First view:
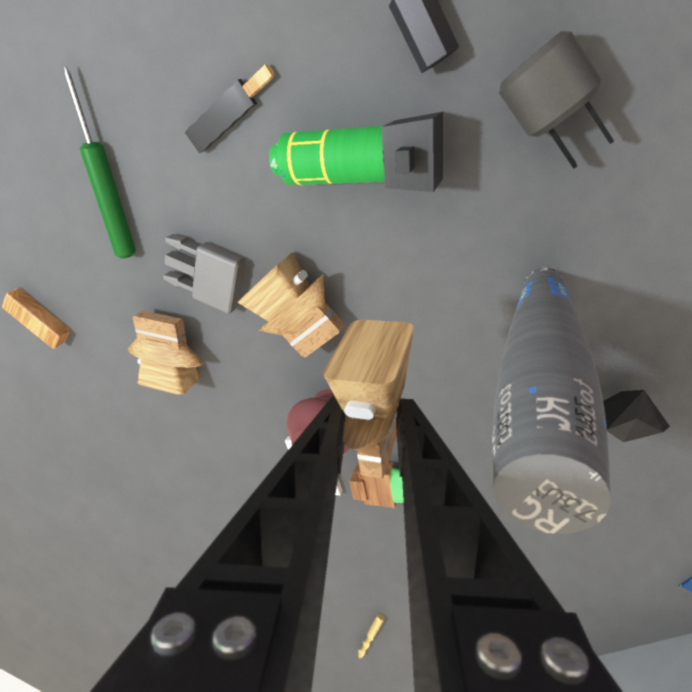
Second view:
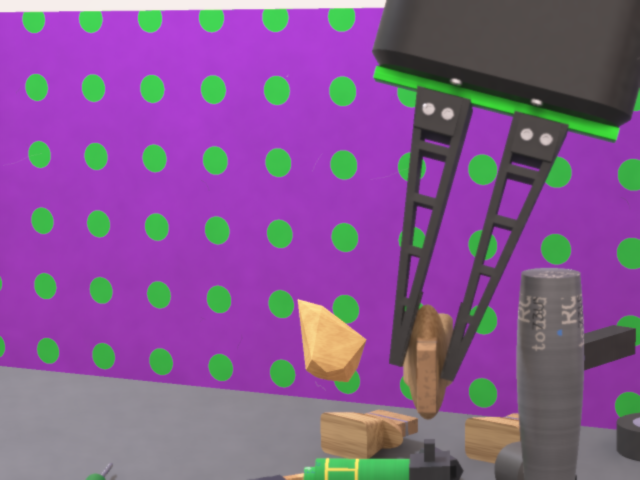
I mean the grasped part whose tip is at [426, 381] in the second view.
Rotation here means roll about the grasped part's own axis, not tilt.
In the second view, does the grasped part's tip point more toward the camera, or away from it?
Toward
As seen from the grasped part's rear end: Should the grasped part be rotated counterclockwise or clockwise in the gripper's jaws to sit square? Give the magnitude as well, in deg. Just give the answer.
14° counterclockwise
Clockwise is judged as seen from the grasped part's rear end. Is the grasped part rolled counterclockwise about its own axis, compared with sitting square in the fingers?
No
